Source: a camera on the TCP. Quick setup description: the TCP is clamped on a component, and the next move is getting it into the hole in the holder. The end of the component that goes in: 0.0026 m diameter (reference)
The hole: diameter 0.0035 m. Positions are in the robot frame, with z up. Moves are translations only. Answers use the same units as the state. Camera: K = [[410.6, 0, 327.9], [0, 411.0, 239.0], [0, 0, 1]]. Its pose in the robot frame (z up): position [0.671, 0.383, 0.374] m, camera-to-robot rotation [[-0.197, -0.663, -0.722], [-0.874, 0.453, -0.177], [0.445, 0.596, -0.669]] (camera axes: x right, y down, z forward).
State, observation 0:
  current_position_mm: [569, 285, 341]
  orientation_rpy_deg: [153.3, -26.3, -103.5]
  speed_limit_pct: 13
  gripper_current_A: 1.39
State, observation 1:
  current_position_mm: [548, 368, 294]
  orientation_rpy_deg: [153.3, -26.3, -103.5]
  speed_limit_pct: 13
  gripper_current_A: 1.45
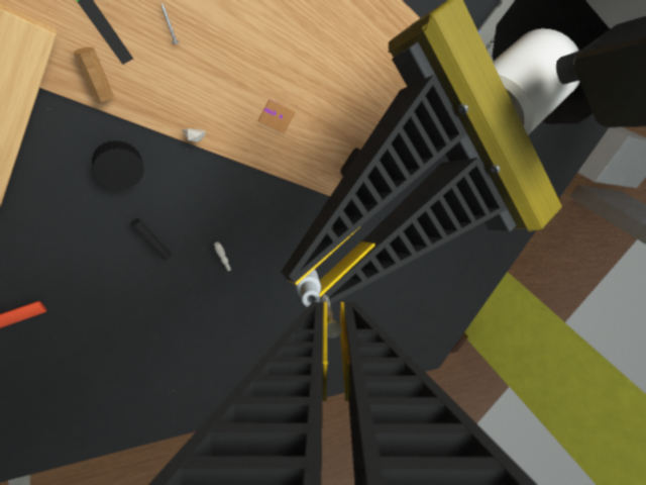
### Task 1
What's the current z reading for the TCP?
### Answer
294 mm

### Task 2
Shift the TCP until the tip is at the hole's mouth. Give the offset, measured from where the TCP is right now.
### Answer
[0, 5, -1]
